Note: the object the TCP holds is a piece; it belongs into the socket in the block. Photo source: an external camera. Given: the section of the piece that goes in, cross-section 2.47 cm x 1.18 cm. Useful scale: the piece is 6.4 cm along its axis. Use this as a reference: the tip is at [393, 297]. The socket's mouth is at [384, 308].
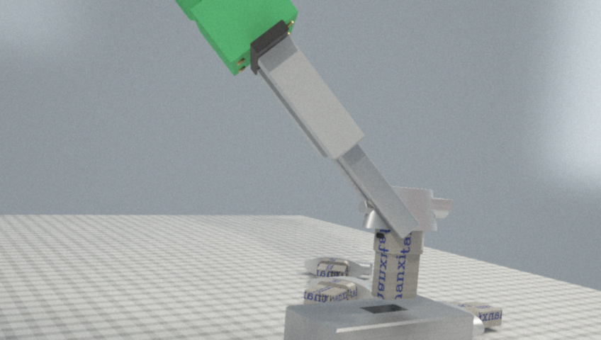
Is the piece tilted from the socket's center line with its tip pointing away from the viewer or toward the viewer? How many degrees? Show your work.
If it were straight, the piece would be seen about 77° from end-on
It's seen about 80° from end-on
Its back end leans 80 - 77 = 3° away from the viewer, so its tip points toward the viewer
So: toward, 3°
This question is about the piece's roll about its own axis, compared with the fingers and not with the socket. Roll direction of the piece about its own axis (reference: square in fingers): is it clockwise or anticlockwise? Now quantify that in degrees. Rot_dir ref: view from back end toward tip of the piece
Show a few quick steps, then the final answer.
Across its tip, its midline runs from [378, 297] to [408, 296]
Square in the fingers, that would run from [374, 295] to [413, 298]
So it's rolled about 30° anticlockwise
So: anticlockwise, 30°
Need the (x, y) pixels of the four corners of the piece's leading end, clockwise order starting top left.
[372, 295], [401, 294], [415, 298], [385, 299]
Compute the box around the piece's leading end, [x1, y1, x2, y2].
[372, 294, 415, 299]
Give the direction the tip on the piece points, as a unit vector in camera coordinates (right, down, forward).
[-0.09, 1.00, 0.00]
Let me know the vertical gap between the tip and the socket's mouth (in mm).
6.5 mm
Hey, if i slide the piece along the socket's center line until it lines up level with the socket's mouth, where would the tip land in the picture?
[392, 308]
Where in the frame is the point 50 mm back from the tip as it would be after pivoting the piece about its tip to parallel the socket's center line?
[400, 211]
